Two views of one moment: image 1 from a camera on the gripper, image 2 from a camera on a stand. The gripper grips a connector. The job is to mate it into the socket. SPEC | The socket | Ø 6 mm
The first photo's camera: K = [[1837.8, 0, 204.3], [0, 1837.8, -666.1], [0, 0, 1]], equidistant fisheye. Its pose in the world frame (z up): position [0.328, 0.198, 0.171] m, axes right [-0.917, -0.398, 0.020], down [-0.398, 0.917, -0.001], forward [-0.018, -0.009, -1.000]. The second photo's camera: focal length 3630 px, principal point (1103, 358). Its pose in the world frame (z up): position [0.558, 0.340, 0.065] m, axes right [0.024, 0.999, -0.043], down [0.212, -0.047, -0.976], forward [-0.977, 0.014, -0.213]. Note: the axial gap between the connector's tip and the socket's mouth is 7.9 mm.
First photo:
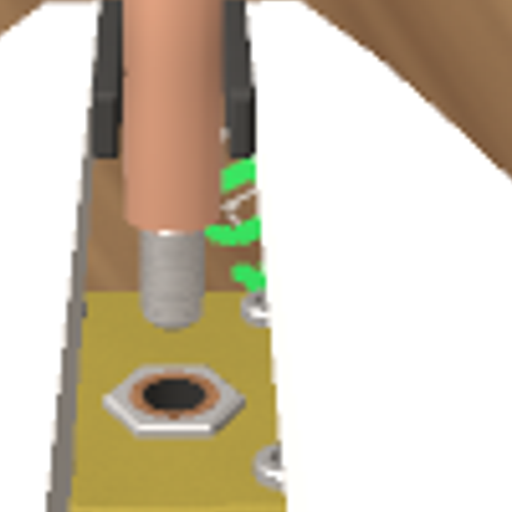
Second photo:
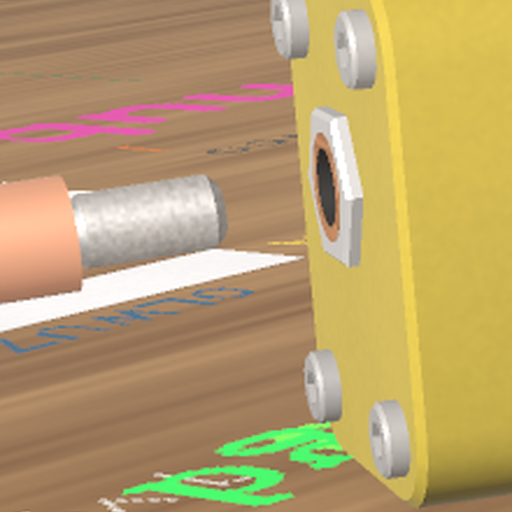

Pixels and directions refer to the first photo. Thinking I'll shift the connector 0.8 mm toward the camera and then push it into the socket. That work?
Not yet. Swing the connector's rear end 2.7° toward the camera, pivoting on its tip. Then make that move, and slide it straight in.
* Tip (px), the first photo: (172, 320)
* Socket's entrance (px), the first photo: (174, 395)
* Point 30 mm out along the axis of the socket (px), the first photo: (172, 109)
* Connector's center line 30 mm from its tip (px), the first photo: (173, 17)
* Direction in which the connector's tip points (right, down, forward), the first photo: [-0.01, 1.00, -0.05]
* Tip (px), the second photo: (221, 209)
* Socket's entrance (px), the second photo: (326, 187)
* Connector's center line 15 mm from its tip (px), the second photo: (13, 242)
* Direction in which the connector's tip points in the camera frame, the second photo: [0.91, -0.17, 0.39]
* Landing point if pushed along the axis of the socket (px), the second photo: (327, 197)
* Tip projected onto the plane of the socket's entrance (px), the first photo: (173, 390)
